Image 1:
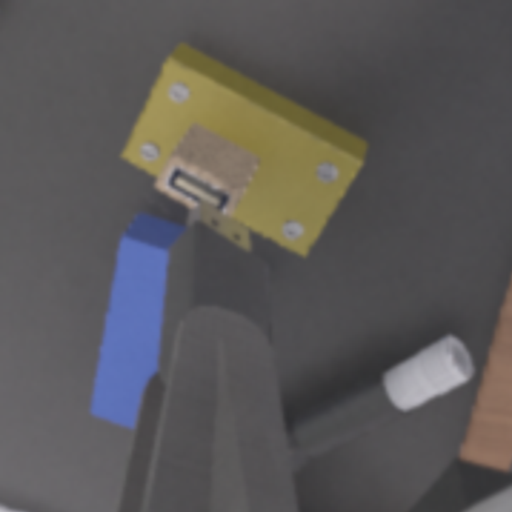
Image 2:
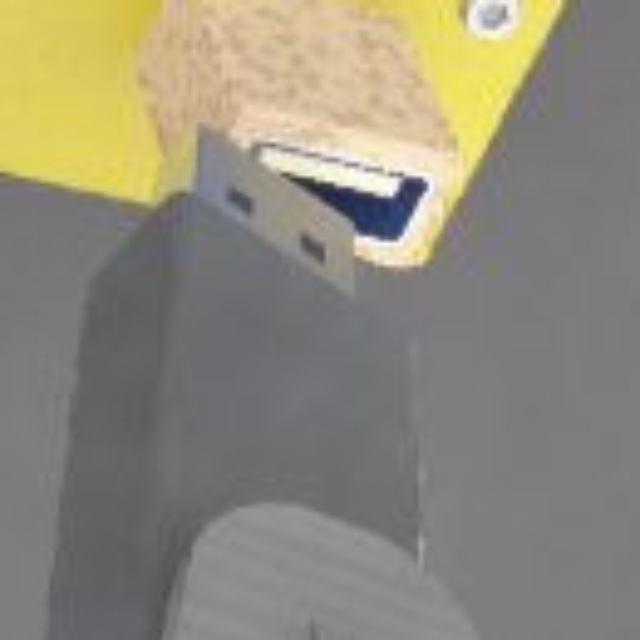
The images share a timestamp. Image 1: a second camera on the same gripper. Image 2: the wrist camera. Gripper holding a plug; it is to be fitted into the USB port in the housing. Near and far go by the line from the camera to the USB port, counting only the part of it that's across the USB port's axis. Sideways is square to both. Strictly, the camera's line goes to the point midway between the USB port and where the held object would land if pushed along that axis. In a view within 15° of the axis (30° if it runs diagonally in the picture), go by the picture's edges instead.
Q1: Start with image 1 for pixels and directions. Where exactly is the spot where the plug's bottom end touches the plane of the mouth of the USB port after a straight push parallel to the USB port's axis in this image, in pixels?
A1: (224, 211)
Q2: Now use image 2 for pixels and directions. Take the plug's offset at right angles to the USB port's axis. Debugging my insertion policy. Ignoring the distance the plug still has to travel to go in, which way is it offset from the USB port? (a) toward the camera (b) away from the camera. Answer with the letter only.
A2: a
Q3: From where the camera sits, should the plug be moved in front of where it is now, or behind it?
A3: behind
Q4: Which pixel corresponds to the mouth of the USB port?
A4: (326, 191)
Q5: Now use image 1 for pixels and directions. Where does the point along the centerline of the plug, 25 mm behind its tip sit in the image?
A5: (217, 299)
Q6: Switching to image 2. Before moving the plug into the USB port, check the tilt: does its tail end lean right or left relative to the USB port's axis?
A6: left
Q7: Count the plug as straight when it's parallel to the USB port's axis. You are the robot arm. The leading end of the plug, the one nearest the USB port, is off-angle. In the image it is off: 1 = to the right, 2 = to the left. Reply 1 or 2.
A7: 1
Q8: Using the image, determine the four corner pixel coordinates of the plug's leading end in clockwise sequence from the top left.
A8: (198, 117), (357, 222), (311, 271), (153, 167)
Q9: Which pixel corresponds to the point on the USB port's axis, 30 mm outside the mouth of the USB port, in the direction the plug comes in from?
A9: (462, 529)
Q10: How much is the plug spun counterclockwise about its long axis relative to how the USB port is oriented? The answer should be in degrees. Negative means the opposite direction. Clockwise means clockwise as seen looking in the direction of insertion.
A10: -13.6
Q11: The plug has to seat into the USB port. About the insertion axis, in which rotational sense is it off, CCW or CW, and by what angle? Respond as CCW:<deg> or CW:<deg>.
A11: CW:13.6
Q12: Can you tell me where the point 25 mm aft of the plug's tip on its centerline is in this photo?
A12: (244, 459)
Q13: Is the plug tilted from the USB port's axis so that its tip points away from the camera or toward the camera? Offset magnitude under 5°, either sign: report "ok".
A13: away
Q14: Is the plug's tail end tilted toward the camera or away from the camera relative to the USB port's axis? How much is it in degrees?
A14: toward, 8.6°
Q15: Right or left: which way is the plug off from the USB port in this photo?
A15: It's off to the left.
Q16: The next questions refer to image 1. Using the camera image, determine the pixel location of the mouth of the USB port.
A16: (198, 190)
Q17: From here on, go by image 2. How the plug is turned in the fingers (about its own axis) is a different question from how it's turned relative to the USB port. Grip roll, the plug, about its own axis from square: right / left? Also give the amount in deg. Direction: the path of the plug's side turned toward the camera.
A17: right, 13.6°
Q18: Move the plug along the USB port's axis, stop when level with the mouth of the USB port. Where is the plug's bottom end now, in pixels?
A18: (240, 153)
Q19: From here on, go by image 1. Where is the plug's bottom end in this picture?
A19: (219, 221)
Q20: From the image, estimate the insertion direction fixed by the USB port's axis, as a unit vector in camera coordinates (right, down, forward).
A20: [0.29, -0.31, 0.91]
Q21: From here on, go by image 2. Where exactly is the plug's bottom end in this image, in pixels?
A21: (255, 195)
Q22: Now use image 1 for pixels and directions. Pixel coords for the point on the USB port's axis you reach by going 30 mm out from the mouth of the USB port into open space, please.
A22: (150, 266)
